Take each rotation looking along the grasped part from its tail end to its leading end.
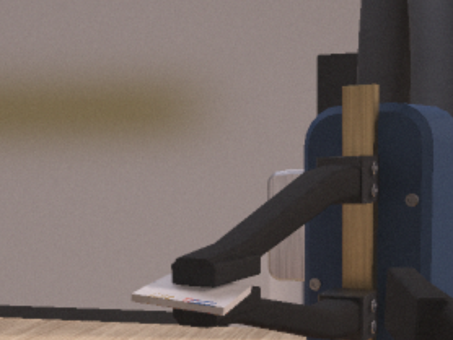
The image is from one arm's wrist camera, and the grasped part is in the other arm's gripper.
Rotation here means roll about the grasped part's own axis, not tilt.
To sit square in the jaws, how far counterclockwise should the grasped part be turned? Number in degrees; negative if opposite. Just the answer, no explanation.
-7.2
